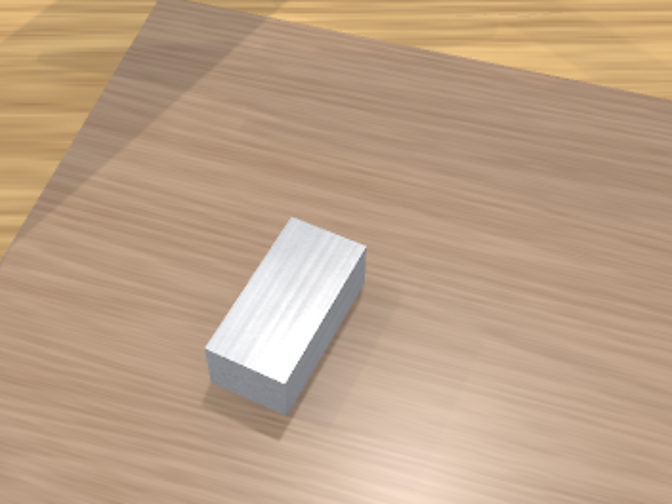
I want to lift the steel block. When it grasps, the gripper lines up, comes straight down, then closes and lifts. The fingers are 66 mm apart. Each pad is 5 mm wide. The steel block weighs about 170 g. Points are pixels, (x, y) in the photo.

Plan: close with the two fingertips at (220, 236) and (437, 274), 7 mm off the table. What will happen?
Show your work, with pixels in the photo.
Way in: clear.
The fingers overlap it by 11 mm from their tips.
They meet a corner or a slope.
That's too steep for friction to hold.
Answer: It slips out as the fingers close.
